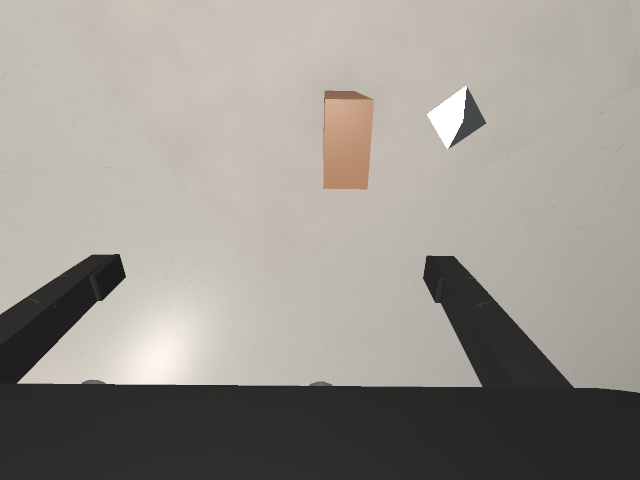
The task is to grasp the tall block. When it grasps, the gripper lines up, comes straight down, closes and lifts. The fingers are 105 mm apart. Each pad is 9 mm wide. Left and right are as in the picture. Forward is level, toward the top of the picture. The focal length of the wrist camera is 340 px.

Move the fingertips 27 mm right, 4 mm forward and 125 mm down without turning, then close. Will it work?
Yes.

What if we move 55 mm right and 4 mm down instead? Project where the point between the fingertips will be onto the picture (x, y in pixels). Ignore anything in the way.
(427, 260)

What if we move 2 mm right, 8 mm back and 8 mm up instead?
(278, 297)

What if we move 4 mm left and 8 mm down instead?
(266, 254)

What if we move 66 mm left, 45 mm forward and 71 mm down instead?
(149, 110)
